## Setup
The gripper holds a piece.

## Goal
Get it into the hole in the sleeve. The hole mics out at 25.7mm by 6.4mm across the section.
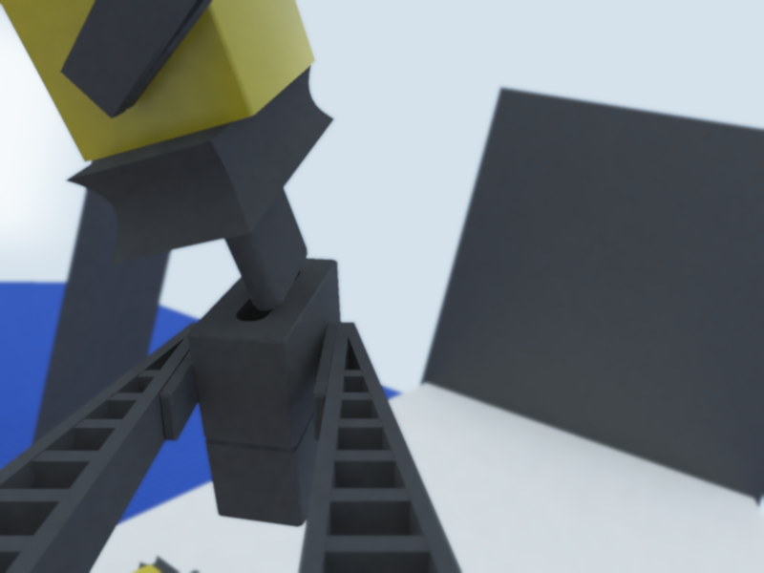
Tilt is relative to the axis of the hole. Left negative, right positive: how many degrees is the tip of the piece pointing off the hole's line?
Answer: 15°
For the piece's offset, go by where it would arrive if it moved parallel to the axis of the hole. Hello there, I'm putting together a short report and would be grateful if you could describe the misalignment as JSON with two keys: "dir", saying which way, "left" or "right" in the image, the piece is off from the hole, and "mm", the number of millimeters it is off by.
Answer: {"dir": "right", "mm": 3}
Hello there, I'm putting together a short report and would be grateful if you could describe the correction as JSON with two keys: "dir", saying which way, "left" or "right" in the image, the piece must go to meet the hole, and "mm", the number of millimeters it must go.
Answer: {"dir": "left", "mm": 3}
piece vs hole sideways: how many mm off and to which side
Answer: 3 mm, right
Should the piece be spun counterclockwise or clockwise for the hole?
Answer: Clockwise
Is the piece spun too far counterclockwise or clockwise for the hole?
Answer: Counterclockwise
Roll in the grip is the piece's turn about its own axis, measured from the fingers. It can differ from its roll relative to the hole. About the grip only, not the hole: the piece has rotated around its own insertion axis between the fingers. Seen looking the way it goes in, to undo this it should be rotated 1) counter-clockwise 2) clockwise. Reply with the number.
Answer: 2
